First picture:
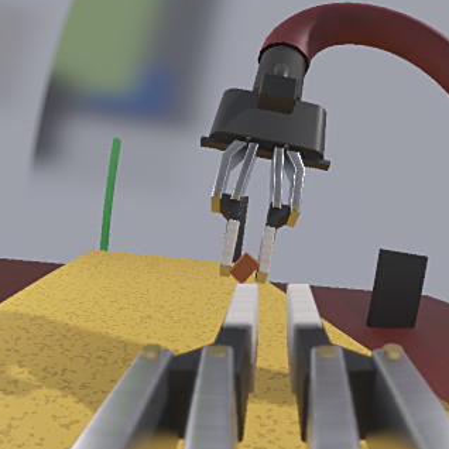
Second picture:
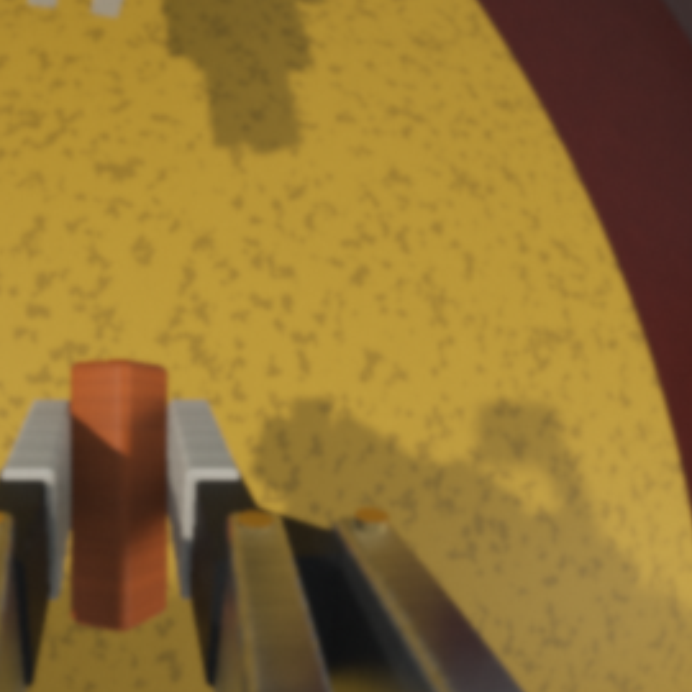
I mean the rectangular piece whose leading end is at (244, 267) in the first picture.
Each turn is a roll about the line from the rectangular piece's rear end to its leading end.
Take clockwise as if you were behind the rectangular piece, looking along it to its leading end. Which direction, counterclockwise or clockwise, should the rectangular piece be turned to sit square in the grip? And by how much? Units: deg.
31° clockwise
